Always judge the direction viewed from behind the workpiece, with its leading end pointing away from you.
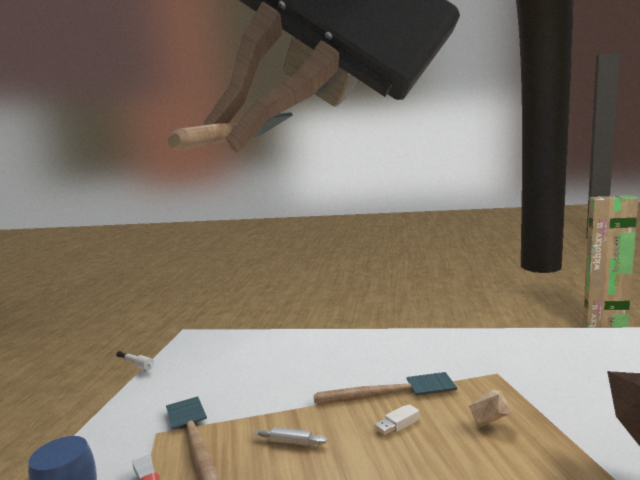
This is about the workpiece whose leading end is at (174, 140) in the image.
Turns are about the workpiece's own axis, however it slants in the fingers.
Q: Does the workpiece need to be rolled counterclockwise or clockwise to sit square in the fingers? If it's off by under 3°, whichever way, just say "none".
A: Clockwise
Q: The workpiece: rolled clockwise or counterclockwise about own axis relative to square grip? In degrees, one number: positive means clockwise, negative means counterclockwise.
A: -28.7
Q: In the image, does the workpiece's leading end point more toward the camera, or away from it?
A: Toward
